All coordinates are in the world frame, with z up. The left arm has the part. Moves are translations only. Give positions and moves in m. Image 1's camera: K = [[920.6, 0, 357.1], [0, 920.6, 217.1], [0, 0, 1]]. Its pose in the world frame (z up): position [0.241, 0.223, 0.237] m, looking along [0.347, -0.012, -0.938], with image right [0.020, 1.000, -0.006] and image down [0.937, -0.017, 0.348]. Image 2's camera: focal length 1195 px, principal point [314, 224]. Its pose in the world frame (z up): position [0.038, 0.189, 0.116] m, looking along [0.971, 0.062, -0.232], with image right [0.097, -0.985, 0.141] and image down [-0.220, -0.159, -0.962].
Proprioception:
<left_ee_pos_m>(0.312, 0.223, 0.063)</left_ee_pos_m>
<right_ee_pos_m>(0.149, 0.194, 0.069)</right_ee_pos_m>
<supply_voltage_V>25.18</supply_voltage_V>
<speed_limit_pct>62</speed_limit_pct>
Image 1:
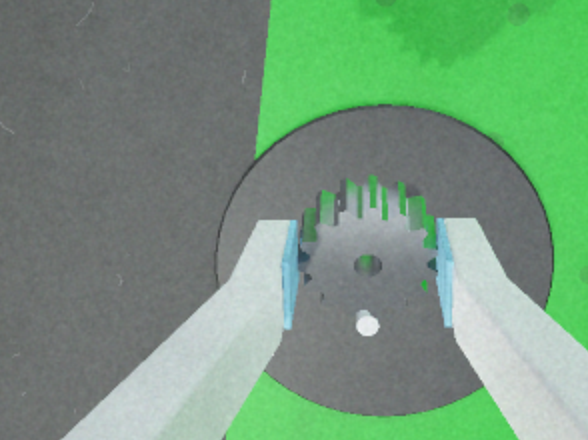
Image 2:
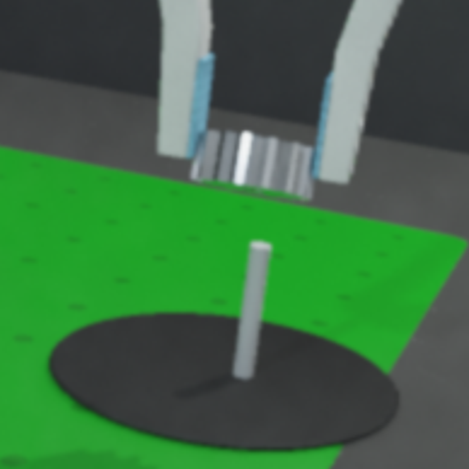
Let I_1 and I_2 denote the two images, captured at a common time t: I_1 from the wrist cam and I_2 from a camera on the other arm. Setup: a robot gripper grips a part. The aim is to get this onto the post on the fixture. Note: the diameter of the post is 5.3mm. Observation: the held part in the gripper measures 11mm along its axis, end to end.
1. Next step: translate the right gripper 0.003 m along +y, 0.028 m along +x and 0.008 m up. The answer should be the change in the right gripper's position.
(0.028, 0.003, 0.008)
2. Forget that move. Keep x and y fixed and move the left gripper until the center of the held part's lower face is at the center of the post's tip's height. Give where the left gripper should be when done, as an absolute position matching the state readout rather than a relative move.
(0.312, 0.223, 0.041)
